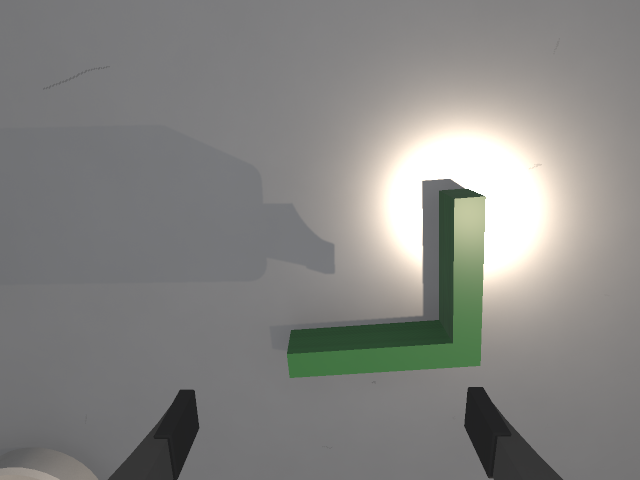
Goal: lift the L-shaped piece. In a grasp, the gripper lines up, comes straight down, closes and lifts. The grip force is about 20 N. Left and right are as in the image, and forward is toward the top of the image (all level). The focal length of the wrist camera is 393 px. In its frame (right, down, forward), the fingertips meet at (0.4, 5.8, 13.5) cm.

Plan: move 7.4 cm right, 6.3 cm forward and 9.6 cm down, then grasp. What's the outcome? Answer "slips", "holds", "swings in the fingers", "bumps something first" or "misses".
holds

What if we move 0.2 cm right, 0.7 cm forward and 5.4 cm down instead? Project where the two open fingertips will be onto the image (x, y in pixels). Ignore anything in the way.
(236, 317) and (431, 315)

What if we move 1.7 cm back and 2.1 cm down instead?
(216, 410) and (443, 408)

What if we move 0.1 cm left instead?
(193, 408) and (461, 406)

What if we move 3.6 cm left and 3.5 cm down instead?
(140, 353) and (354, 350)

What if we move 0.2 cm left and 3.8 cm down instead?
(220, 349) and (431, 346)

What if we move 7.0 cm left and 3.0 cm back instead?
(16, 476) and (264, 475)
